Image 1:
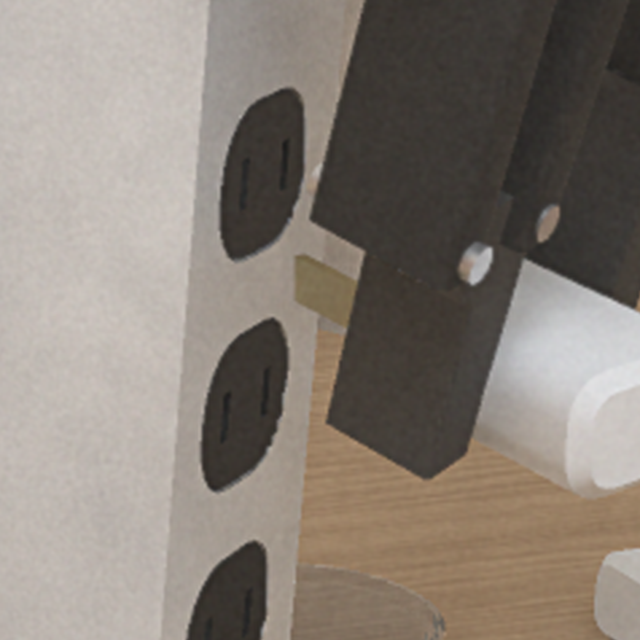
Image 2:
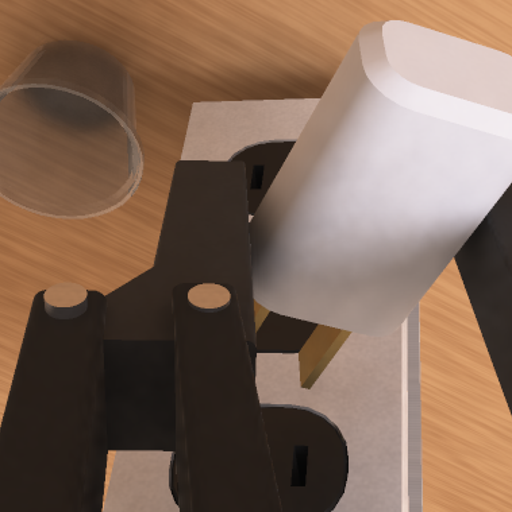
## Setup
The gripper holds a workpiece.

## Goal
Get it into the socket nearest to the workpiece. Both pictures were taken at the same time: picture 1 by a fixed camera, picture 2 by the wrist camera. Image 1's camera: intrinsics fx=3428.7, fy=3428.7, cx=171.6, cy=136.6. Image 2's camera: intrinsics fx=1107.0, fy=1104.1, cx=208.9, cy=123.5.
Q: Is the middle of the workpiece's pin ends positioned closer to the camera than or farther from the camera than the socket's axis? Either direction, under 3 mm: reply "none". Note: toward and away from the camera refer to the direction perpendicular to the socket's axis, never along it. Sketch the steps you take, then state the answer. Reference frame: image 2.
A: Image 2: tip at (264, 363), socket at (258, 464)
Image 1: tip at (336, 265), socket at (264, 174)
Let g be the gap along the axis, d the offset away from image 2's camera, and s the offset to the right in image 2
s ≈ 3.9 mm
In image 2 it looks 14.1 mm out along the axis: 0.55 g + 0.83 d - 0.02 s = 14.1
In image 1 it looks 11.5 mm out along the axis: 0.92 g + 0.2 d - 0.33 s = 11.5
Solving: g = 11.9 mm, d = 9.2 mm
Answer: farther
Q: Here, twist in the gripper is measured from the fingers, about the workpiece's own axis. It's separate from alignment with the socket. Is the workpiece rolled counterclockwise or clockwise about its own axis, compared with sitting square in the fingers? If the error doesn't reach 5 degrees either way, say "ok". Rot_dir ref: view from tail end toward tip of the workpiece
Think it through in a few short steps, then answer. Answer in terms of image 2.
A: Across its tip, its midline runs from (220, 353) to (307, 373)
Square in the fingers, that would run from (220, 353) to (307, 373)
So it's rolled about 0°
Answer: ok
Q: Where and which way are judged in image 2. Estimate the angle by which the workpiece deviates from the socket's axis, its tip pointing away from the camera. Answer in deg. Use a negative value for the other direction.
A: +6
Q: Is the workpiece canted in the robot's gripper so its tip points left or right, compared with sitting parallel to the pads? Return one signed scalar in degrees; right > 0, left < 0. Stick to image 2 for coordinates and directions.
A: -20
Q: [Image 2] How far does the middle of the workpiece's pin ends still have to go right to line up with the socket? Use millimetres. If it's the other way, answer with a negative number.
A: -3.9
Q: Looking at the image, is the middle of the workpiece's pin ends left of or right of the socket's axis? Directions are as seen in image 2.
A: right
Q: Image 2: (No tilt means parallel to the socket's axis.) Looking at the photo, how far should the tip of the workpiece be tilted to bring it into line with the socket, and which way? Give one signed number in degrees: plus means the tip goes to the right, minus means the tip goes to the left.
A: 28°
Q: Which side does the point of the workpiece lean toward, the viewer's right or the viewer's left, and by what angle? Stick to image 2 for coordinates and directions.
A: The viewer's left, 28°
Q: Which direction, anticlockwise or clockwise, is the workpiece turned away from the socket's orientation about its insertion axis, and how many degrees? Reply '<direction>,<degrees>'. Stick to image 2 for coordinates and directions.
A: anticlockwise,7
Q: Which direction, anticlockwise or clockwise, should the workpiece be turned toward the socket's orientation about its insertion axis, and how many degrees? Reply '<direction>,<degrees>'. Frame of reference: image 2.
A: clockwise,7
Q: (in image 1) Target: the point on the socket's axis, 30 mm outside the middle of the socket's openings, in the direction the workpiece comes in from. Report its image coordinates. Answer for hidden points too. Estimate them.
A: (477, 216)
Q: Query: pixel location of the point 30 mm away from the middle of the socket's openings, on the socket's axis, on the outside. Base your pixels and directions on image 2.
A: (231, 339)
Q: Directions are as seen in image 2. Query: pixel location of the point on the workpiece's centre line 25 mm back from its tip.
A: (333, 261)
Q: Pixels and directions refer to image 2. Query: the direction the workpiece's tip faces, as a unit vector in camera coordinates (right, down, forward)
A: [-0.35, 0.70, 0.63]
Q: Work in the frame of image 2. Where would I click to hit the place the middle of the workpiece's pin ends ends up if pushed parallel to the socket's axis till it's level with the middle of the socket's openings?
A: (273, 409)
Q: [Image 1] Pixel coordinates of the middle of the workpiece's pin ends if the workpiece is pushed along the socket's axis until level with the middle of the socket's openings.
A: (254, 248)
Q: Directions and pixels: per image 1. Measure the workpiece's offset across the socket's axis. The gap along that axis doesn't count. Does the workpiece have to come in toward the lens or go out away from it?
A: in
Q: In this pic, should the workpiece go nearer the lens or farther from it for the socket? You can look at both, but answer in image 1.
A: Nearer
